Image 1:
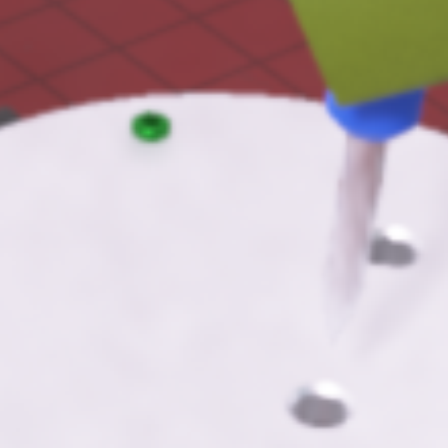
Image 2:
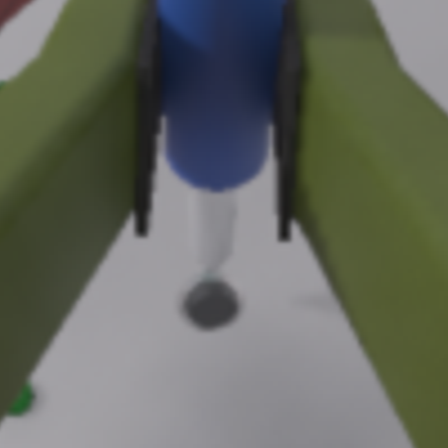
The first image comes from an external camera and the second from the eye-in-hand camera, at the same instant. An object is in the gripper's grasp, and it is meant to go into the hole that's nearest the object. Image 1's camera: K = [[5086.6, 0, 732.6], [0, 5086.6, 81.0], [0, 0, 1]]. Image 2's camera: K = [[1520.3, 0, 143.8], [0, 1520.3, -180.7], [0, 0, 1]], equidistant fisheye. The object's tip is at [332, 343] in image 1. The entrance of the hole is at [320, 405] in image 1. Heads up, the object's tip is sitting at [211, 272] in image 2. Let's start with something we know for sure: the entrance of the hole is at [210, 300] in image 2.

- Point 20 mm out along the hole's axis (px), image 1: [333, 268]
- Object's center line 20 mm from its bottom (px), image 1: [357, 196]
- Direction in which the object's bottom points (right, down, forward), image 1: [-0.18, 0.87, 0.45]
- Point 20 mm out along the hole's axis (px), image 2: [192, 225]
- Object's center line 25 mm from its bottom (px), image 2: [215, 173]
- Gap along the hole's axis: 9 mm
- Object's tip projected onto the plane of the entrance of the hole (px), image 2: [218, 303]
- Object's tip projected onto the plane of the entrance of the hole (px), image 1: [326, 402]
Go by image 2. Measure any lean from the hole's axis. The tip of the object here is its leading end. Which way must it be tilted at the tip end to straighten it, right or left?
right
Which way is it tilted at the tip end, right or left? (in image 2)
left
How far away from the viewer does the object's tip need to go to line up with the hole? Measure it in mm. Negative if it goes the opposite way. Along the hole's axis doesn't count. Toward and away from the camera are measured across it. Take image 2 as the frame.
1
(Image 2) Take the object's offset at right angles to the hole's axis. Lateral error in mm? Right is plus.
1 mm
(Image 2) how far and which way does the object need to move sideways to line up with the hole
1 mm left
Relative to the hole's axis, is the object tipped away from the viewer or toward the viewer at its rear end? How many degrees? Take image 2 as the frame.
3.5° toward
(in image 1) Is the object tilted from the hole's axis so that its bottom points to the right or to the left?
Left
